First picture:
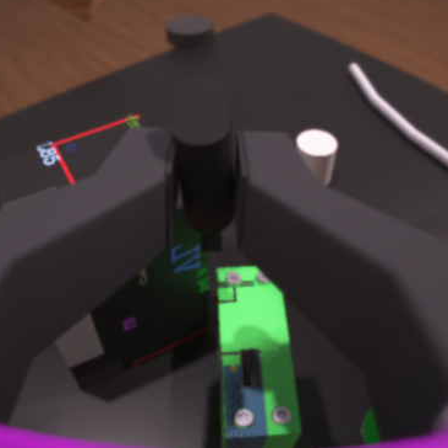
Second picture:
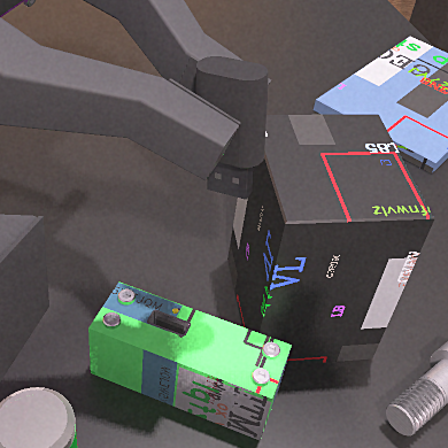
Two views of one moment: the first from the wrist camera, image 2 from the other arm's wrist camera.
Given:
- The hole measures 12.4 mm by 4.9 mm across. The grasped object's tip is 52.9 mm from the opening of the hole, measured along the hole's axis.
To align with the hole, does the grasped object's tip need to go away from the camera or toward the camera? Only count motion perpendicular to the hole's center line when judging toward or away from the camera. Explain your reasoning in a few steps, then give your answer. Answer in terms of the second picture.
The second picture: tip at (229, 190), hole at (168, 322)
The first picture: tip at (212, 230), hole at (251, 367)
Let g be the gap along the axis, d the offset away from the second picture's camera, and s the offset to the right in the second picture
s ≈ 13.4 mm
In the second picture it looks 37.8 mm out along the axis: 0.6 g + 0.8 d - 0.04 s = 37.8
In the first picture it looks 29.9 mm out along the axis: 0.43 g - 0.45 d + 0.78 s = 29.9
Solving: g = 53.4 mm, d = 7.8 mm
Answer: toward
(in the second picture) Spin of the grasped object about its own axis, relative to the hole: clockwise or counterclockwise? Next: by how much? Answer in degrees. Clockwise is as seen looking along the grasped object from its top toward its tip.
clockwise, 3 degrees
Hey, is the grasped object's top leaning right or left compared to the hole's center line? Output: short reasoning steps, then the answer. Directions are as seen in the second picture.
Tip at (229, 190)
30 mm back along its center line: (231, 95)
If it were straight, that would be at (243, 102)
The difference has a component of 12.2 px left
At about 3.95 px/mm, that's 12.2 / 3.95 = 3.1 mm
Its top leans asin(3.1 / 30) = 6° that way, so its tip points right
Answer: left
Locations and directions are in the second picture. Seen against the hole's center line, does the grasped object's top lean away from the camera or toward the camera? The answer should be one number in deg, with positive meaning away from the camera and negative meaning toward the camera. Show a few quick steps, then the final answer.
Tip at (229, 190)
30 mm back along its center line: (231, 95)
If it were straight, that would be at (243, 102)
The difference has a component of 6.1 px away from the camera
At about 2.22 px/mm, that's 6.1 / 2.22 = 2.7 mm
Its top leans asin(2.7 / 30) = 5° that way, so its tip points toward the camera
Answer: 5
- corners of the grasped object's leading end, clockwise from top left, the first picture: (203, 209), (222, 209), (222, 252), (202, 252)
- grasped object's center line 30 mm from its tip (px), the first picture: (204, 138)
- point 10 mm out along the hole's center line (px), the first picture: (253, 353)
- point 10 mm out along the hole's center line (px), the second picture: (170, 303)
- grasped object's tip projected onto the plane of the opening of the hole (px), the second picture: (211, 308)
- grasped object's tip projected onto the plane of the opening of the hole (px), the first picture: (211, 340)
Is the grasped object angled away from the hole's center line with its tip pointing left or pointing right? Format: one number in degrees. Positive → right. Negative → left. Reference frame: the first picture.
2
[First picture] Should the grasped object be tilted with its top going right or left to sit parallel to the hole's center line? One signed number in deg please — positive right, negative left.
2
